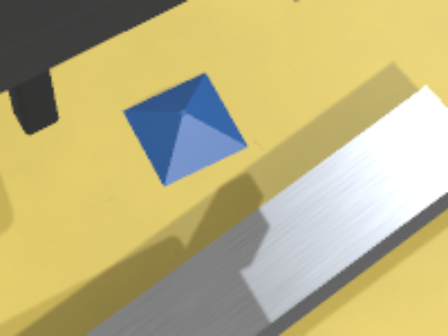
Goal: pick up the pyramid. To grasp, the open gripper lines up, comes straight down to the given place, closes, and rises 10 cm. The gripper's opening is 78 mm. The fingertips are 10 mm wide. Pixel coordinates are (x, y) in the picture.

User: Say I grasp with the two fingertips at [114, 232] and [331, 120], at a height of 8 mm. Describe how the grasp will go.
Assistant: The fingers miss it, and close on air.
